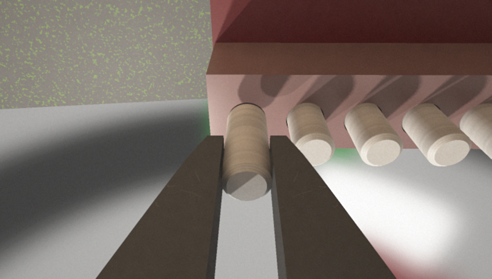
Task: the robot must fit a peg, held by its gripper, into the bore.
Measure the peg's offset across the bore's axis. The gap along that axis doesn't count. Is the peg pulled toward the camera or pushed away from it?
pulled
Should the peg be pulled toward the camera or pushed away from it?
pushed
